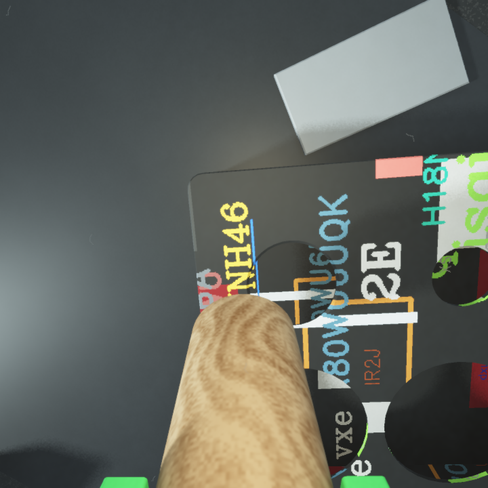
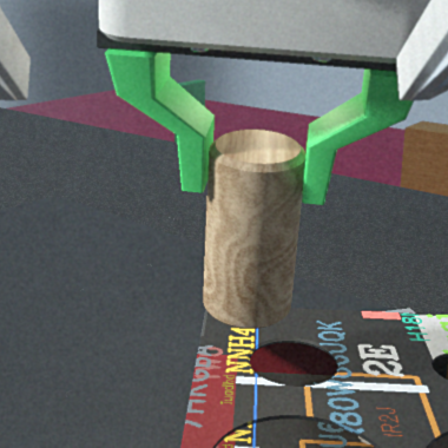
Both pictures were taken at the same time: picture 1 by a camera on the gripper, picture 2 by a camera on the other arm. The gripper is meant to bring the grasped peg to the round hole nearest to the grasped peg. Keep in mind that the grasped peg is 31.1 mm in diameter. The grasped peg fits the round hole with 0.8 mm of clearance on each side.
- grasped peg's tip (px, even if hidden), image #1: (243, 335)
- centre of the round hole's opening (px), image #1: (292, 285)
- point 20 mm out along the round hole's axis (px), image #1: (299, 306)
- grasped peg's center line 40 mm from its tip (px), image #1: (244, 464)
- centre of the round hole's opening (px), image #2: (293, 360)
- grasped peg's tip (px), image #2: (246, 305)
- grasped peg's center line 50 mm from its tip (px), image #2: (255, 178)
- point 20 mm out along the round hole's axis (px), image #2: (295, 311)
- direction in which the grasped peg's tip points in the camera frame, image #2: [-0.04, 0.91, 0.42]
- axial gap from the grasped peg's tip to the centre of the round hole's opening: 2.5 cm
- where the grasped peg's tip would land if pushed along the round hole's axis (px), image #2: (245, 367)
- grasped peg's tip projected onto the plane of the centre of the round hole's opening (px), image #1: (246, 304)
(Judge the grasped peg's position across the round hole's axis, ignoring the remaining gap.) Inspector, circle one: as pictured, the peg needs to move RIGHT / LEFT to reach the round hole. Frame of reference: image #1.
Right
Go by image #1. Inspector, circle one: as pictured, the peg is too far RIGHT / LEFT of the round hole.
Left
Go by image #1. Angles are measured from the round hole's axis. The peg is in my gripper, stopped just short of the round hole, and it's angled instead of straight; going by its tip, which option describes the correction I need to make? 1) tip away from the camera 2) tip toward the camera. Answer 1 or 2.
1
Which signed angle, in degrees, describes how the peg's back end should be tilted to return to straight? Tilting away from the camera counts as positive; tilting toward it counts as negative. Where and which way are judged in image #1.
-10°
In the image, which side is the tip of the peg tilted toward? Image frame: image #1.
Left
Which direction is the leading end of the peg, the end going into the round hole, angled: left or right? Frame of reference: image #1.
left
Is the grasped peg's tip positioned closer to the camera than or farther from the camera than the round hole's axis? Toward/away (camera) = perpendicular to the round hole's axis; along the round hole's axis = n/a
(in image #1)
farther
